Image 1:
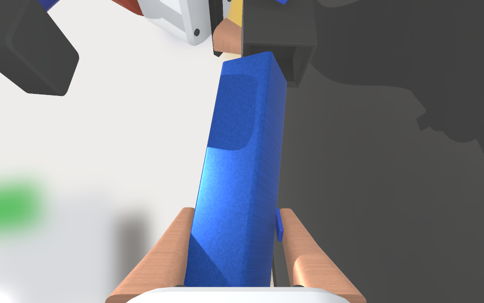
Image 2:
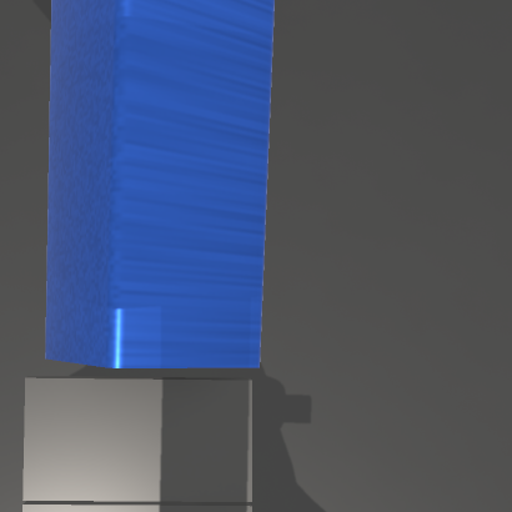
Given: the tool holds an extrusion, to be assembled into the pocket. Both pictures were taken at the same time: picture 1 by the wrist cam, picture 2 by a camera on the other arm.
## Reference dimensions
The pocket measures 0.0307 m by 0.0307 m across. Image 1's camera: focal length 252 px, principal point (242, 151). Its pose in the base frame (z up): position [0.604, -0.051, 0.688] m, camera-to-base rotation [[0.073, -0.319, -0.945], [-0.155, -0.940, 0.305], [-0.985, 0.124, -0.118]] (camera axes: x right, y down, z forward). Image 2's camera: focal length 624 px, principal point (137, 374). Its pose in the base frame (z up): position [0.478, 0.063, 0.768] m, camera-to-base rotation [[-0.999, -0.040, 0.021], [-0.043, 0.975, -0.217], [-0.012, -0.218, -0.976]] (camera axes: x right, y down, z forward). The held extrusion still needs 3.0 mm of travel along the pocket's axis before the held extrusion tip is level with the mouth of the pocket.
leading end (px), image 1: (255, 73)
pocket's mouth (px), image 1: (274, 67)
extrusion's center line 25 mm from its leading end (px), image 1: (250, 111)
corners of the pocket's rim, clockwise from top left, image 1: (250, 47), (308, 49), (294, 84), (247, 83)
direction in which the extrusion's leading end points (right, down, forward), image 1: [0.13, -0.93, 0.34]
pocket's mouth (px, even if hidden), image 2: (137, 381)
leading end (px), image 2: (147, 362)
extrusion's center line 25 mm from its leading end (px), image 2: (151, 224)
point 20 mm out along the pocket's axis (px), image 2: (138, 283)
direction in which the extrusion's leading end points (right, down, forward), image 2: [-0.03, 1.00, 0.07]
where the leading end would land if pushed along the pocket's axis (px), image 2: (147, 379)
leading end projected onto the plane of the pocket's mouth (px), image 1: (255, 69)
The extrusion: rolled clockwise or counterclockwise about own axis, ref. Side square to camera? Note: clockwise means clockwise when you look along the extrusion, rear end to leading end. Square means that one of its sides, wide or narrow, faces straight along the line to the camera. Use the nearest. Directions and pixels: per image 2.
counterclockwise
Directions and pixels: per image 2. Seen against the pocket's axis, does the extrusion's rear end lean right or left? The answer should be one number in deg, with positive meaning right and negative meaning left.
+1
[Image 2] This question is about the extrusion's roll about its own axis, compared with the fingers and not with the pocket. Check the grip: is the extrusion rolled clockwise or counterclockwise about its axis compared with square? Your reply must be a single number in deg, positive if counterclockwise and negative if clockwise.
+28
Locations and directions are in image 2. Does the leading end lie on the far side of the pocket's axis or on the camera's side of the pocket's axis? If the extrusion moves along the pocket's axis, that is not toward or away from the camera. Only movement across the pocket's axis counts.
camera's side
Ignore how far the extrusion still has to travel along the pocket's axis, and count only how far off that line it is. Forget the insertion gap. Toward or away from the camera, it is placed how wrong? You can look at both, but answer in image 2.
Too much toward the camera
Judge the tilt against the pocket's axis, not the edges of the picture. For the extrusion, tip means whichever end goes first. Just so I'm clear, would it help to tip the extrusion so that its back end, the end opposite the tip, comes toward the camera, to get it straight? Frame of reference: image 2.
No
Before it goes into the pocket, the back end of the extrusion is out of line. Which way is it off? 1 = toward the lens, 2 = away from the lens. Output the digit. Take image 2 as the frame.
1
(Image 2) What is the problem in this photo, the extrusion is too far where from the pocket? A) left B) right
B
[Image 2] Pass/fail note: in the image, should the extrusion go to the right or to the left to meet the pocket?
To the left
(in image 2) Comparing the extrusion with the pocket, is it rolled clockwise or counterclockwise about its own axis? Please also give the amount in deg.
28° counterclockwise
